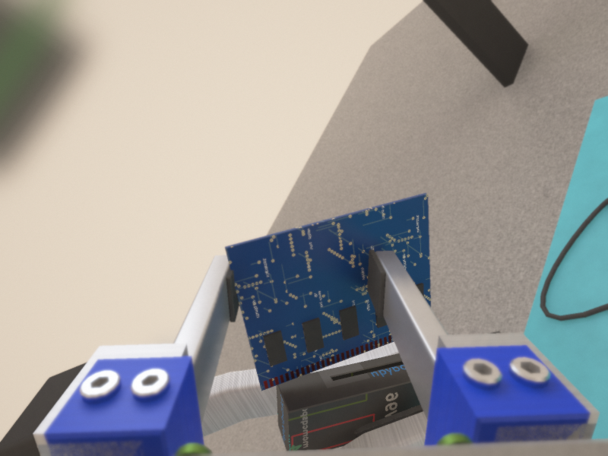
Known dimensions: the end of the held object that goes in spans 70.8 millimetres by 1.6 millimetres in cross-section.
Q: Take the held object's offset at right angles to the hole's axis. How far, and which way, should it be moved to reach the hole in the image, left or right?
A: 24.4 mm right

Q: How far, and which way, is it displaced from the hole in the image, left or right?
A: 24.4 mm left

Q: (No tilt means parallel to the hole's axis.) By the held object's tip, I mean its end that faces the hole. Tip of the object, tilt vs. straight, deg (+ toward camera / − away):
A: -8°

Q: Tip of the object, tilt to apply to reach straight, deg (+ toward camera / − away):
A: 8°

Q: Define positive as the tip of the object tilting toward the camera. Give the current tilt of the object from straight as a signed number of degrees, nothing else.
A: -8

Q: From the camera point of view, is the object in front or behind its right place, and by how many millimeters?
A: In front, 12.8 mm

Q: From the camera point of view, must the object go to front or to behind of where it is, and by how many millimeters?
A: To behind, 12.8 mm

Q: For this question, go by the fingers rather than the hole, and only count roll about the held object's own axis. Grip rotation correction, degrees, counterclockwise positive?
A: -17°

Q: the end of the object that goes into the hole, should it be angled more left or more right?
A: left
